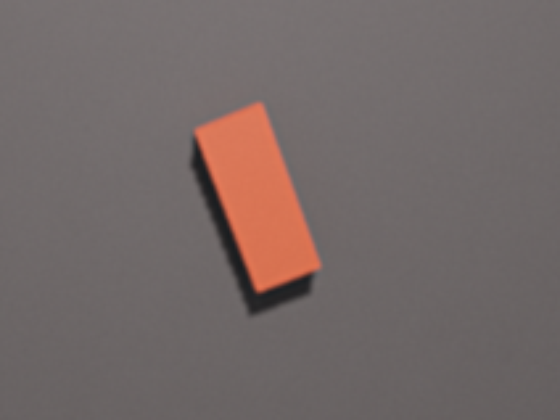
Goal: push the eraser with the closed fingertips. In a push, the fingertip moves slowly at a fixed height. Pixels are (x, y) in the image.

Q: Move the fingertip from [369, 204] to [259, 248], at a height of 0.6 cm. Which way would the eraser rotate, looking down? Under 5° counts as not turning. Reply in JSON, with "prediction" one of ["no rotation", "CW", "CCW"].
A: {"prediction": "CW"}
